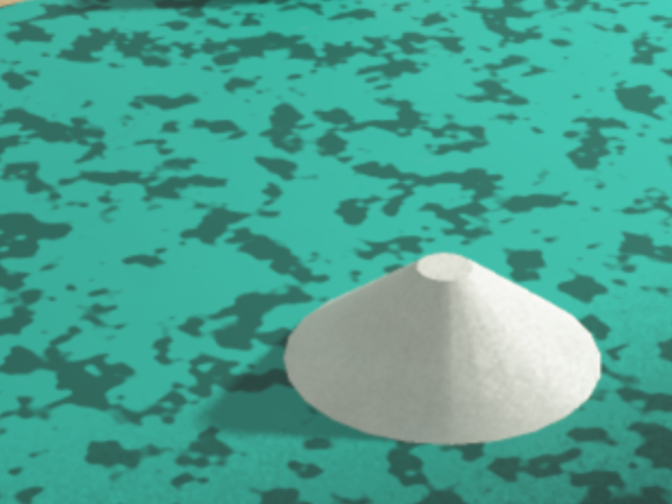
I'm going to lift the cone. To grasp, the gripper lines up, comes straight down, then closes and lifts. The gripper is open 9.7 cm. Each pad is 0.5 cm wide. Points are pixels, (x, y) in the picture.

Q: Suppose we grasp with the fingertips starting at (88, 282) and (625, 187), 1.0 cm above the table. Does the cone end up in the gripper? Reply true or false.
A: false
